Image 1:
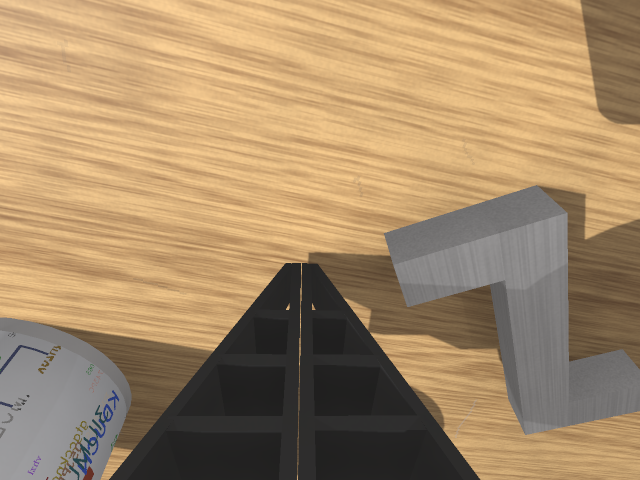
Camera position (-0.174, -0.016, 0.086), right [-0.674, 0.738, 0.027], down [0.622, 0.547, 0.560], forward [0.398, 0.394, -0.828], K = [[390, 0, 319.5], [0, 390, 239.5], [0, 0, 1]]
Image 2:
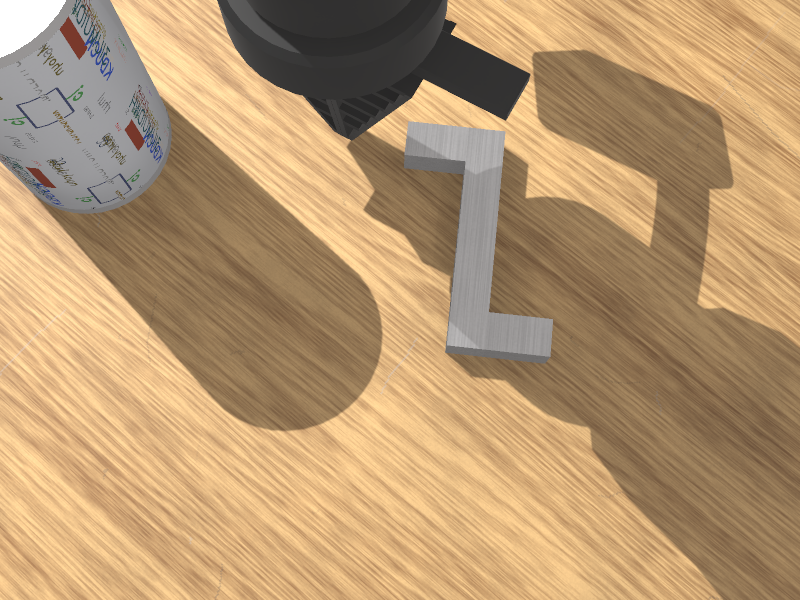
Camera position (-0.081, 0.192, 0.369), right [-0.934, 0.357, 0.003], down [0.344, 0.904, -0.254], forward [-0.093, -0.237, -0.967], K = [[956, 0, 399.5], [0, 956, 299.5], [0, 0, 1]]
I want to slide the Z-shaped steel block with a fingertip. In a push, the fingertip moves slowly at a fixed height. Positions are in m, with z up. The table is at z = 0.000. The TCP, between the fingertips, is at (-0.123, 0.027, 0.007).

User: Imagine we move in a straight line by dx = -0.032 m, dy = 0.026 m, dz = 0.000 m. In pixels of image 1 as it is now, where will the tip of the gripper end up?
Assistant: (458, 257)

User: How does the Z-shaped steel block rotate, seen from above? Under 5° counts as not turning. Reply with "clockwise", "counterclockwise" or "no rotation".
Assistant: clockwise

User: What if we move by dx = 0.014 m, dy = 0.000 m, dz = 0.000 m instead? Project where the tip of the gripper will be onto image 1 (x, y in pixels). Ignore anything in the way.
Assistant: (268, 307)

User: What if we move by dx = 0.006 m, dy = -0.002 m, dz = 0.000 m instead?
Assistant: (281, 289)

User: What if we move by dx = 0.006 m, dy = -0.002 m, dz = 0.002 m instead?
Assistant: (283, 293)

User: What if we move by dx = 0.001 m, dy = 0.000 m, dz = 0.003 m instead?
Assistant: (297, 288)
